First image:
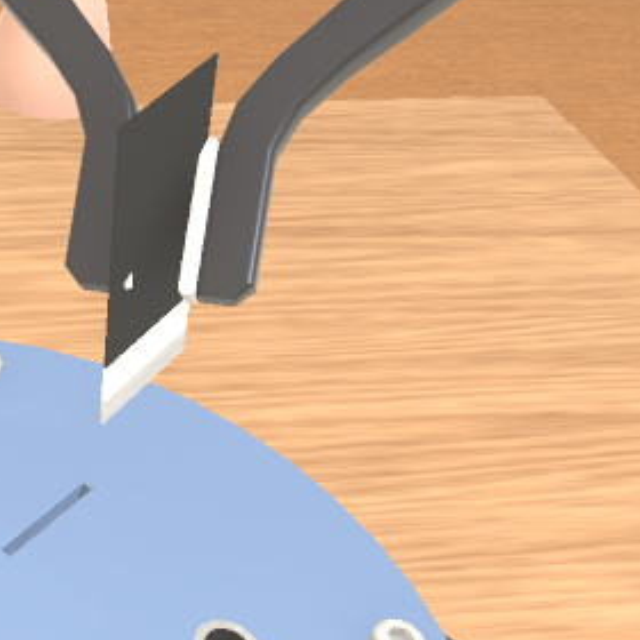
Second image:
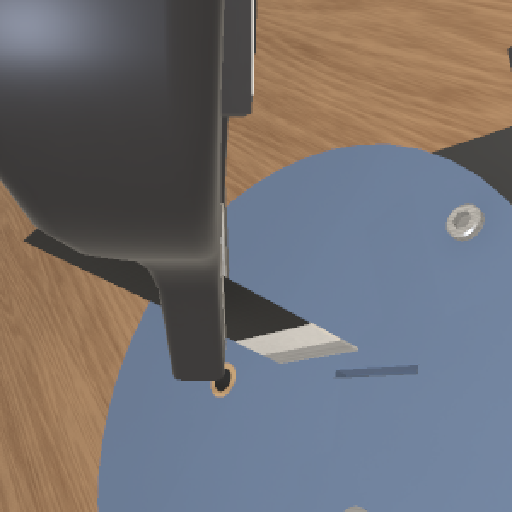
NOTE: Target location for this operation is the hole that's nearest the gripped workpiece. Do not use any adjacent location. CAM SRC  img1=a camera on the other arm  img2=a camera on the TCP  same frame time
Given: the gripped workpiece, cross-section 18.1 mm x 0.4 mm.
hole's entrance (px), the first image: [47, 517]
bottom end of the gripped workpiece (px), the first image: [142, 385]
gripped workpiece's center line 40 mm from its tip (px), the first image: [165, 133]
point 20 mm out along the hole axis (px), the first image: [72, 420]
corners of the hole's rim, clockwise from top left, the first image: [1, 547], [82, 482], [91, 487], [9, 554]
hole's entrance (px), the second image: [373, 371]
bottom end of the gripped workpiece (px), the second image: [316, 356]
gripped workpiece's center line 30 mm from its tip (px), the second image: [157, 276]
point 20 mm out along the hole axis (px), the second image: [309, 340]
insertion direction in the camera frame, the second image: [0.69, 0.28, 0.67]
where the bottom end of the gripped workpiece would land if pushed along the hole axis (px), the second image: [401, 395]
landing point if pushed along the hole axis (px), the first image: [103, 512]
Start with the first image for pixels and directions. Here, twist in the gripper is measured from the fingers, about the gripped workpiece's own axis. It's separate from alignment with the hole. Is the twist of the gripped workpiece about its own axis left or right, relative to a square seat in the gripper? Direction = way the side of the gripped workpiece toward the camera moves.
left
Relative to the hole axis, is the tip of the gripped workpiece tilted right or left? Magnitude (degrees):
right, 8°
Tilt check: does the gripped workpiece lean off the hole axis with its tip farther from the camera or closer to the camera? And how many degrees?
farther, 5°
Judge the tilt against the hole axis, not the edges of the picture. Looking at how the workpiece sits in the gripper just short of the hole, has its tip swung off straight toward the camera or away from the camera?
Its tip has swung 5° away from the camera.
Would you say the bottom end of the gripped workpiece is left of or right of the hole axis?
right
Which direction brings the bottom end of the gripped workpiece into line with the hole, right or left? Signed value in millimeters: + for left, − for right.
+7.6
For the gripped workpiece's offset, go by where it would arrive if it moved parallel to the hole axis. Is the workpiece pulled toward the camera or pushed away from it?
pushed
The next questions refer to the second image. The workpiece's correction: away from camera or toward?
Away from the camera.
